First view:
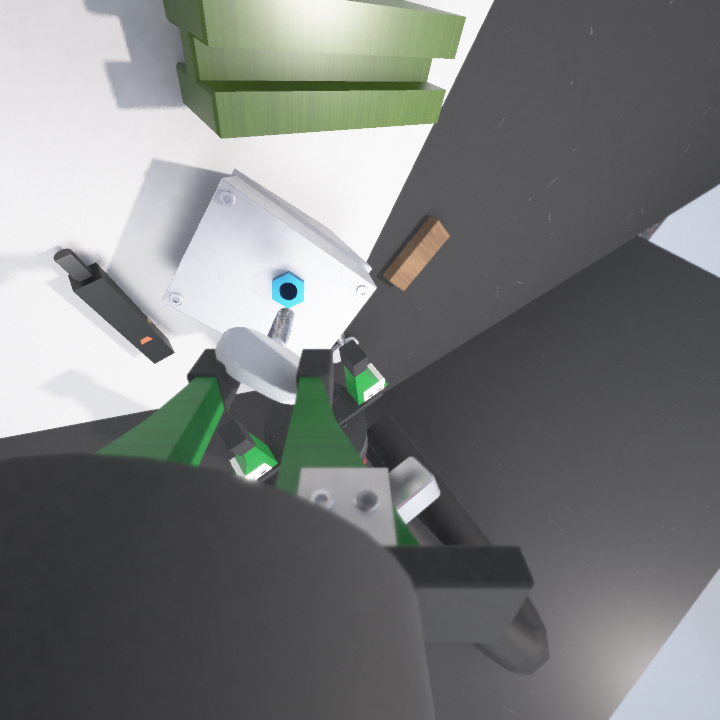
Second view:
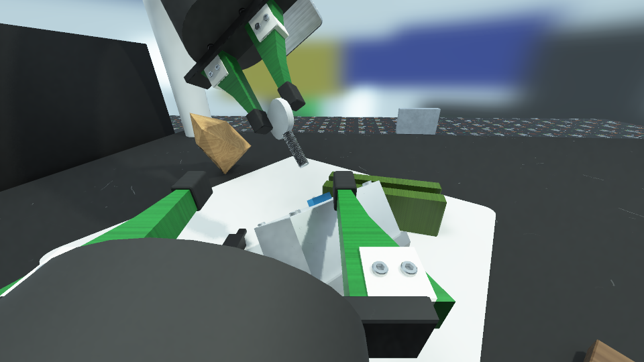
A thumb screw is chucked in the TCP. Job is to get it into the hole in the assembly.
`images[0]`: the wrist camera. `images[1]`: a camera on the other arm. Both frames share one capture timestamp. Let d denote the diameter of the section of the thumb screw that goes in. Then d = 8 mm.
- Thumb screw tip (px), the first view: (286, 315)
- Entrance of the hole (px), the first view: (288, 291)
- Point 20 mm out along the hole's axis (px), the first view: (286, 306)
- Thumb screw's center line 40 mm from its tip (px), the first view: (266, 367)
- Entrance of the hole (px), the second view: (318, 196)
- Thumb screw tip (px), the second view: (304, 165)
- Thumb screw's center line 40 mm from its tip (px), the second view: (278, 117)
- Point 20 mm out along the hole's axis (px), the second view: (308, 170)
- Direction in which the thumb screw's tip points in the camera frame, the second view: [0.47, 0.88, -0.07]
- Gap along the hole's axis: 23.7 mm
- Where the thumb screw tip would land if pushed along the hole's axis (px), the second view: (316, 196)
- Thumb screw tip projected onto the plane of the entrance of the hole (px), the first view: (288, 297)
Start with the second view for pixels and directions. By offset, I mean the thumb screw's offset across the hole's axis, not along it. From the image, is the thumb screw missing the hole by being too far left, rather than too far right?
Yes
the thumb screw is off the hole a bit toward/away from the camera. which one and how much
toward, 2.5 mm
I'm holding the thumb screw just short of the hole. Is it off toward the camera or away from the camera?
It's off toward the camera.
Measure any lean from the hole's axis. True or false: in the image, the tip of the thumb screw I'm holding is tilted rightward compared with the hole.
True
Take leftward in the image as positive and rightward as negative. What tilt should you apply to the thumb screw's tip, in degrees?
7°
